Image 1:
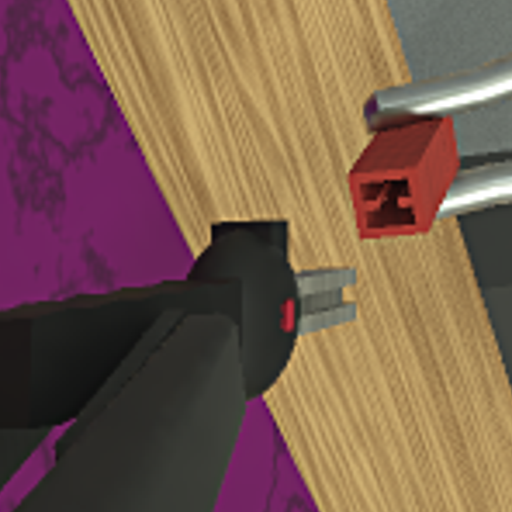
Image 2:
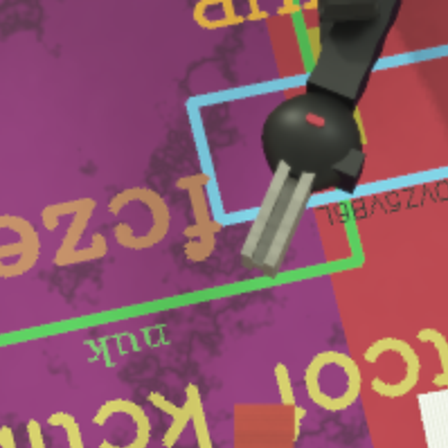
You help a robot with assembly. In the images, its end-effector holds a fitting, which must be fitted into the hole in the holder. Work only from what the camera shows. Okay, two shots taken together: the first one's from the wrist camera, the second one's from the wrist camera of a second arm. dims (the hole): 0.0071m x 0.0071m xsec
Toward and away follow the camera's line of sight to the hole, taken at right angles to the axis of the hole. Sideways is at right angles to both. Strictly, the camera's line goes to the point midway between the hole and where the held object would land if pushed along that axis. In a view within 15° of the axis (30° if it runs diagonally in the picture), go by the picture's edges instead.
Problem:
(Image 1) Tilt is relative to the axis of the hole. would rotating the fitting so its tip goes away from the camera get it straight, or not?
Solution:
no
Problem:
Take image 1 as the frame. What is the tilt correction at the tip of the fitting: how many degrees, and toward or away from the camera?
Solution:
15° toward the camera
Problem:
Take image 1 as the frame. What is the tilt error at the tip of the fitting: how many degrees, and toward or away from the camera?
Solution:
15° away from the camera
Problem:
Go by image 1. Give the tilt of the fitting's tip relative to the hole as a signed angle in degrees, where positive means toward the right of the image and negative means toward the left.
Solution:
+18°
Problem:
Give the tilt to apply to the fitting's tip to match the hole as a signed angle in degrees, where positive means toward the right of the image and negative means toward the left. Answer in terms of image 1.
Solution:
-18°
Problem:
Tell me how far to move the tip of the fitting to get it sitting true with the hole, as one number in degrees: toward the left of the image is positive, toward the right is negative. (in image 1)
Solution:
18°
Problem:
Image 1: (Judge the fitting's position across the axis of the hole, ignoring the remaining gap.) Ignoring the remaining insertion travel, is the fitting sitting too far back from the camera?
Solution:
Yes.
